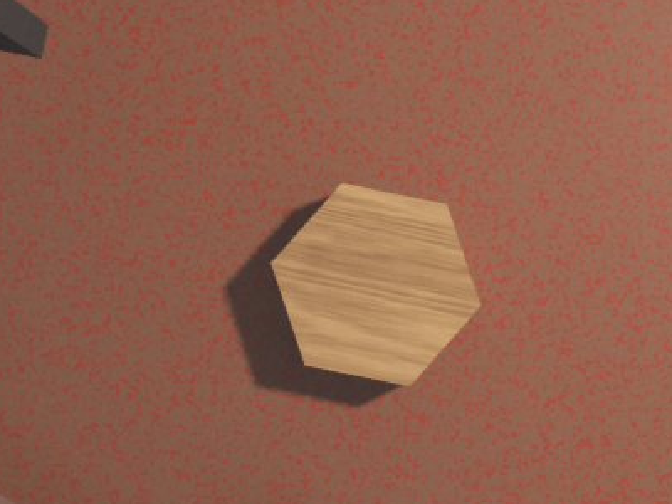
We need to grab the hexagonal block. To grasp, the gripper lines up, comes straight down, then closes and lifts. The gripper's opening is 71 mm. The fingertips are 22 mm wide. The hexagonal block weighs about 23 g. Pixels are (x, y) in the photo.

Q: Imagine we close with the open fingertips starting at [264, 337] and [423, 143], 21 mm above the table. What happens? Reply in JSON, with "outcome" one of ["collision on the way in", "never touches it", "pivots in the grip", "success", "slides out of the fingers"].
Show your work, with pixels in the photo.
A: Way in: clear.
Between the pads: nothing. They close 6 mm short of it.
Answer: {"outcome": "never touches it"}
